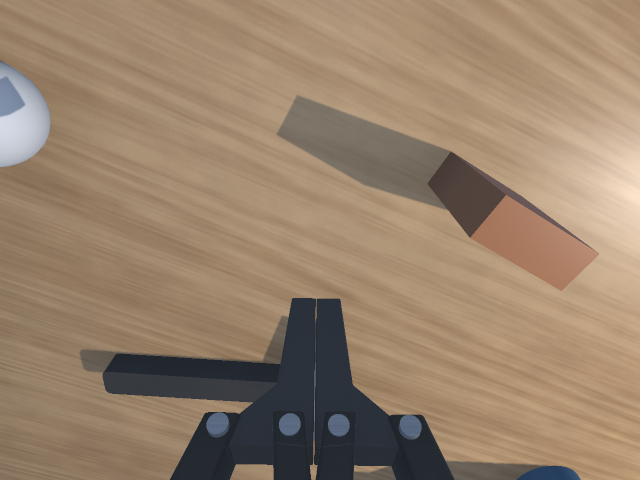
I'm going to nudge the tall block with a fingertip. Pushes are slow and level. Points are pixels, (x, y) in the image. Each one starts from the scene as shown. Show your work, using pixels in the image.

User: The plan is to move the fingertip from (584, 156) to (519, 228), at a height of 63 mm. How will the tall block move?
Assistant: Center of mass: (500, 213)
The push is 63 mm up, and the edge of the base is 12 mm past the center of mass.
Tipping takes table friction over about 0.2, and most tables have more.
Answer: It starts to tip over.

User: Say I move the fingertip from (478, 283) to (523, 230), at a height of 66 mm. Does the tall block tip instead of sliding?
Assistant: Center of mass: (500, 213)
The push is 66 mm up, and the edge of the base is 12 mm past the center of mass.
Tipping takes table friction over about 0.2, and most tables have more.
Answer: Yes.

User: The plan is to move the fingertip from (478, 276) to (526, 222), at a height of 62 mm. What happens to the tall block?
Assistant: Center of mass: (500, 213)
The push is 62 mm up, and the edge of the base is 12 mm past the center of mass.
Tipping takes table friction over about 0.2, and most tables have more.
Answer: It starts to tip over.
